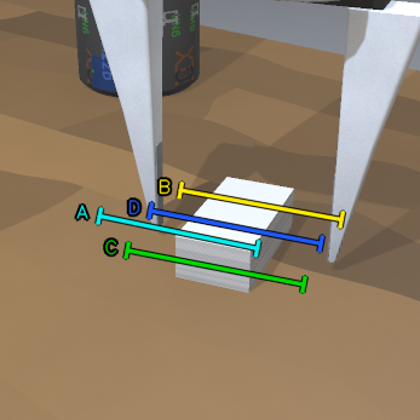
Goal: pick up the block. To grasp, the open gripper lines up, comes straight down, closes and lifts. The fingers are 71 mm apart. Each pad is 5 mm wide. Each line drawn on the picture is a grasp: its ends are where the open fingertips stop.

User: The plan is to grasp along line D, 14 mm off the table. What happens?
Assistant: It's held firmly, and lifts cleanly.
